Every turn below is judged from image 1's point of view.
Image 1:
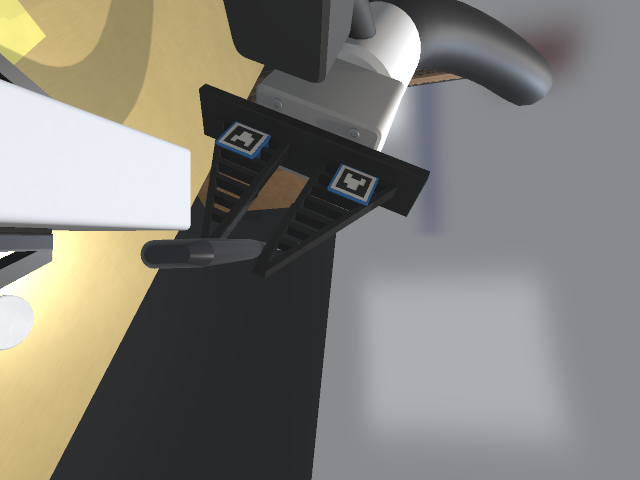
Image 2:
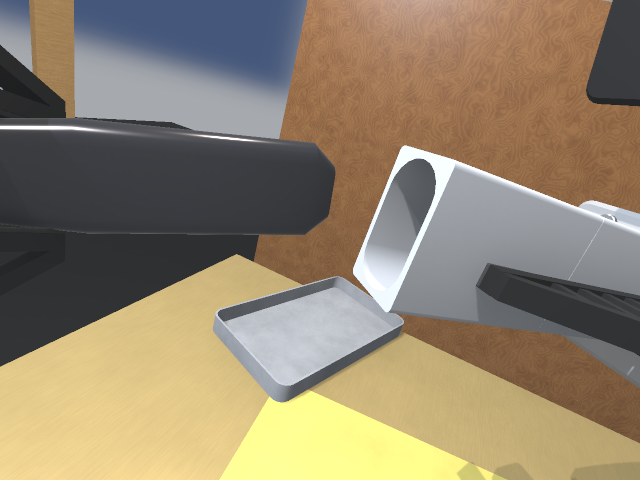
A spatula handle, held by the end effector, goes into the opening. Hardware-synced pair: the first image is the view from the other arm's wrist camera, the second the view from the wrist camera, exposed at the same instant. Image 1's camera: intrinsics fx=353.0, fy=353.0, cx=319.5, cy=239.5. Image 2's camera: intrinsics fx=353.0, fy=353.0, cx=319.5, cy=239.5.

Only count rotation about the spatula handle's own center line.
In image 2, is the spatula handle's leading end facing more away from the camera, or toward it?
away
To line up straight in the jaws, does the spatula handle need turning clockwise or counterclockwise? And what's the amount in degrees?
clockwise, 25 degrees
